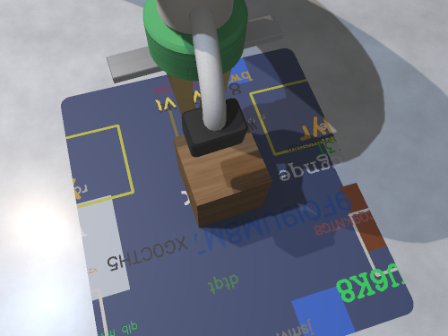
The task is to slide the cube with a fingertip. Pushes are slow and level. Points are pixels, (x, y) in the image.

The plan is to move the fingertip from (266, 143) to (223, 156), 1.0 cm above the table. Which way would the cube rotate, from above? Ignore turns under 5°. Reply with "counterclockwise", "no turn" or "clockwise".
counterclockwise
